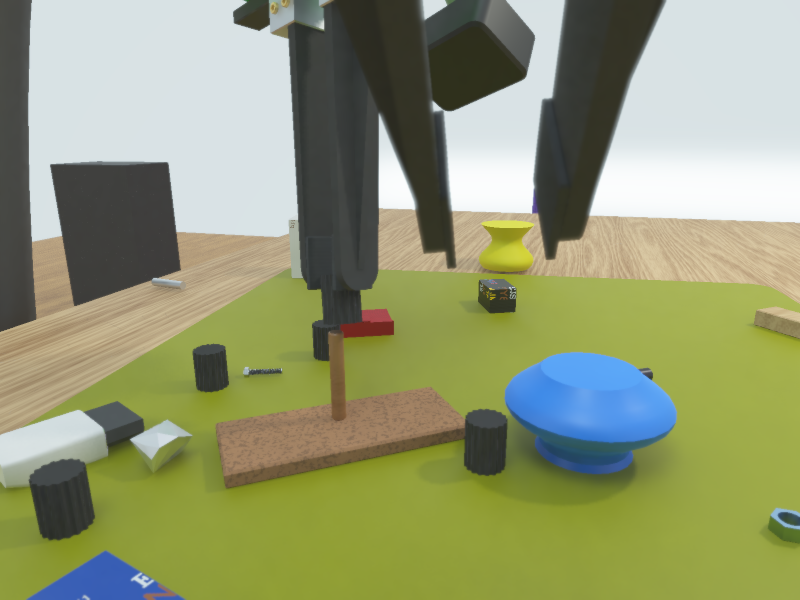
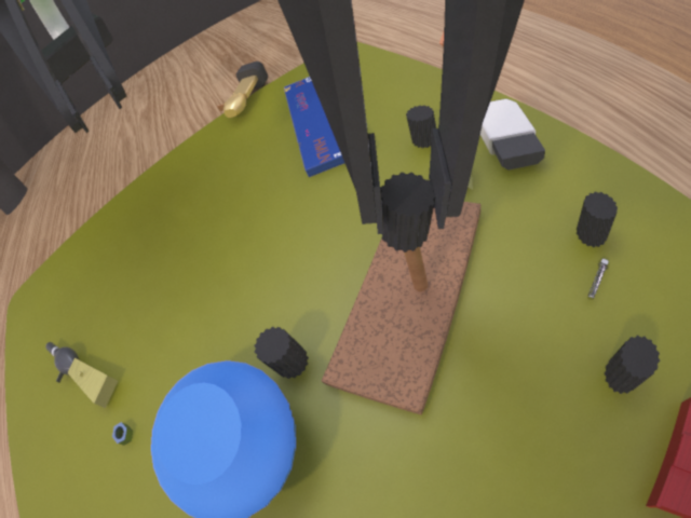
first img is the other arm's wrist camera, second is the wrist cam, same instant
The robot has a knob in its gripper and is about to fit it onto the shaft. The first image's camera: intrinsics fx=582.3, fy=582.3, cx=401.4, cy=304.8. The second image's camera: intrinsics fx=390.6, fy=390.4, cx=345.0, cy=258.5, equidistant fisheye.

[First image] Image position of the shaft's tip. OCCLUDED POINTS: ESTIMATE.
x=335, y=331
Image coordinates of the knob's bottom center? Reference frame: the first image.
x=343, y=322
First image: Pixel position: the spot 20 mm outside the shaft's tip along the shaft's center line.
x=333, y=282
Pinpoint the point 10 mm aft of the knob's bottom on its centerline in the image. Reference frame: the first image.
x=341, y=297
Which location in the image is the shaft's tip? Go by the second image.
x=406, y=228
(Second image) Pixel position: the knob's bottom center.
x=404, y=230
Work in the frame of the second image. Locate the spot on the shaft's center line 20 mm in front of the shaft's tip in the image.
x=394, y=185
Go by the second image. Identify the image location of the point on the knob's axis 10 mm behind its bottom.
x=406, y=212
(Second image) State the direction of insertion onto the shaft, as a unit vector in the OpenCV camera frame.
[0.28, 0.55, 0.78]
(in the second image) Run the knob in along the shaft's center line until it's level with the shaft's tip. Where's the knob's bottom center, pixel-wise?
x=405, y=236
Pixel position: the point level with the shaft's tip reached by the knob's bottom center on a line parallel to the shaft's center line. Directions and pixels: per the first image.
x=343, y=330
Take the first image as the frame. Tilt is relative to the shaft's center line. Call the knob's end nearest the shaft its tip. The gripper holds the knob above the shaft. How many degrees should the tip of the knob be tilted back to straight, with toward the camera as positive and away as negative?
-13.8°
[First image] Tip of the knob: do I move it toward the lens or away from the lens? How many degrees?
Away from the lens, 13.8°
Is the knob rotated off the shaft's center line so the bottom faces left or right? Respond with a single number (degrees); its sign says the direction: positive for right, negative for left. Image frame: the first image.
1.8
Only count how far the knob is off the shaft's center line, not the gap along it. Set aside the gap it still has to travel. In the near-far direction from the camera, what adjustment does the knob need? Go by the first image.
Move it nearer the camera.
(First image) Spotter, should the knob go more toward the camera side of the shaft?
Yes
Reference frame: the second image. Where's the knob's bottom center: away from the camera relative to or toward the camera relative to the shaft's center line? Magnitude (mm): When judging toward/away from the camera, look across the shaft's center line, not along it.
3.3 mm toward
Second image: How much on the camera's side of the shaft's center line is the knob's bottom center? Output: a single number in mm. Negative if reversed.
3.3
